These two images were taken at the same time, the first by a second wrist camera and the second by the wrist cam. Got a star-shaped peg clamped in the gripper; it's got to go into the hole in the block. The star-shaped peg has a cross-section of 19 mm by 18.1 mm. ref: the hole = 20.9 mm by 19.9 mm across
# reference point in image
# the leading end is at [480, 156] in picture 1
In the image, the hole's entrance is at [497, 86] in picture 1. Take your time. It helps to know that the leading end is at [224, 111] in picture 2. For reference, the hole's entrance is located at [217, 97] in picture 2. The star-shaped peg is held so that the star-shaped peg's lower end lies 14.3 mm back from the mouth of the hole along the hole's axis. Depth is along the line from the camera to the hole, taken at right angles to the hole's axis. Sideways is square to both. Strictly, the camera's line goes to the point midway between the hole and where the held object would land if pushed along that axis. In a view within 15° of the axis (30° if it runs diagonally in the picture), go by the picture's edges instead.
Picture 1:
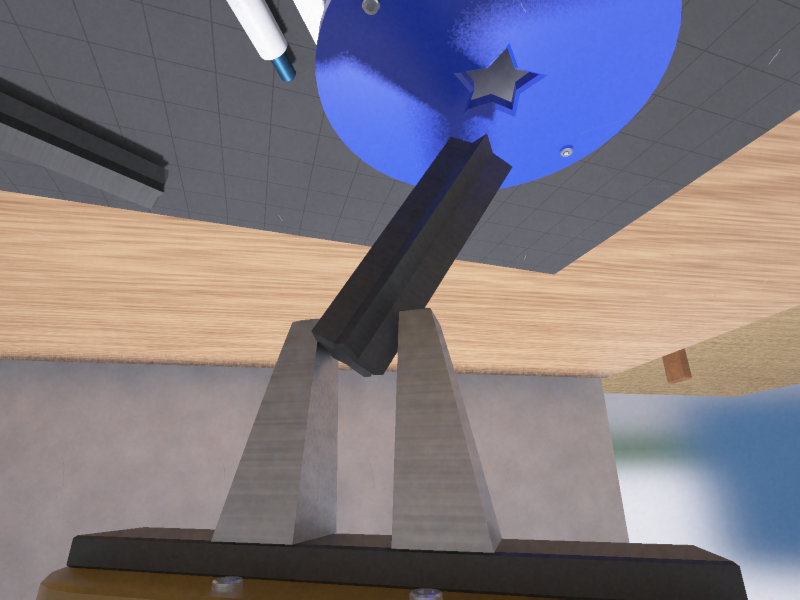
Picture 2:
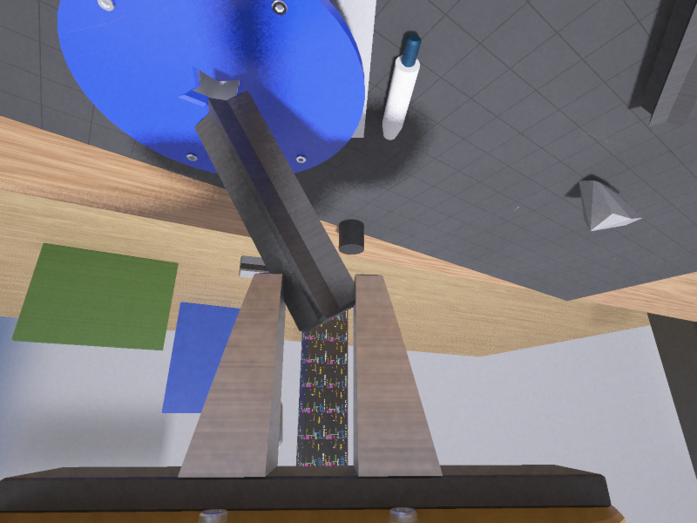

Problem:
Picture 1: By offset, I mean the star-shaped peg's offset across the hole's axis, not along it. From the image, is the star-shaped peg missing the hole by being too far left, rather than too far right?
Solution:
Yes
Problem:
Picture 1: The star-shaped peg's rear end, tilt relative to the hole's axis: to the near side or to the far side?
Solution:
Near side
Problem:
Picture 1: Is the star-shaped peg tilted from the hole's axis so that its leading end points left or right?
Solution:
Right
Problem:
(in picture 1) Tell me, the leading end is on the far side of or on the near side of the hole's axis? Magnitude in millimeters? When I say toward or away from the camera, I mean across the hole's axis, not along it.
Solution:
Far side, 9.5 mm
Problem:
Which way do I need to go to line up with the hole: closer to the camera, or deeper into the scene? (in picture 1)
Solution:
Closer to the camera.
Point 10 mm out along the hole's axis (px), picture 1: [500, 115]
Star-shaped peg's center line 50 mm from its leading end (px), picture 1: [387, 296]
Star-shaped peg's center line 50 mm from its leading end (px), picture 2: [303, 257]
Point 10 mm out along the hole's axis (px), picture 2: [213, 121]
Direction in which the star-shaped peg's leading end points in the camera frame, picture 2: [-0.48, -0.86, 0.16]
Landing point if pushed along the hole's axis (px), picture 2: [230, 74]
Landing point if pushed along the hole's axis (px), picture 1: [477, 117]
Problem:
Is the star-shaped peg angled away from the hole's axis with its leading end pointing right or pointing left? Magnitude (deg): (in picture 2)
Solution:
Left, 31°
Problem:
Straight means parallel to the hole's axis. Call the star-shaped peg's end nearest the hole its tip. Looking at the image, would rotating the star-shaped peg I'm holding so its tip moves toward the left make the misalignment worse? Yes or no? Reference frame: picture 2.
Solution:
Yes
